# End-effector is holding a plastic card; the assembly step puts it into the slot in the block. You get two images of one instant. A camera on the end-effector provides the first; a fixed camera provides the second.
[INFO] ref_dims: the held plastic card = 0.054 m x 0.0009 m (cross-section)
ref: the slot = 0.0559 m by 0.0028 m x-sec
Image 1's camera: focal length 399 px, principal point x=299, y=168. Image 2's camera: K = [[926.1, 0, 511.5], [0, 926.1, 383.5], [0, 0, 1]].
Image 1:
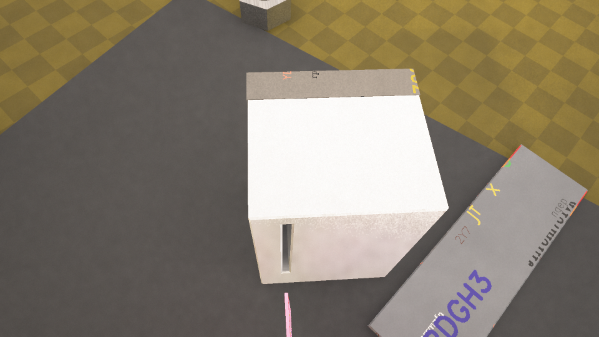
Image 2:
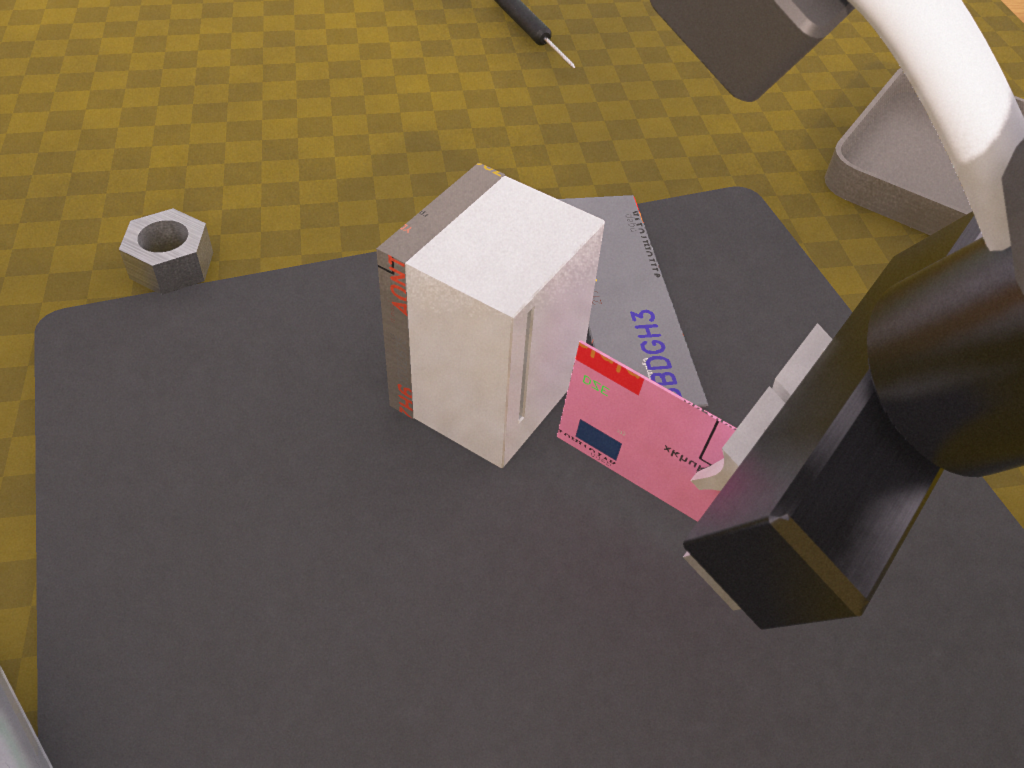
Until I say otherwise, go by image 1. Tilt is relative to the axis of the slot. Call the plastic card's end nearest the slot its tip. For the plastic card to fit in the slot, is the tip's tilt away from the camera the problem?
No
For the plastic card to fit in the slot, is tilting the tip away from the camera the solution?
Yes
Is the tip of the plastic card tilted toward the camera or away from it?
toward
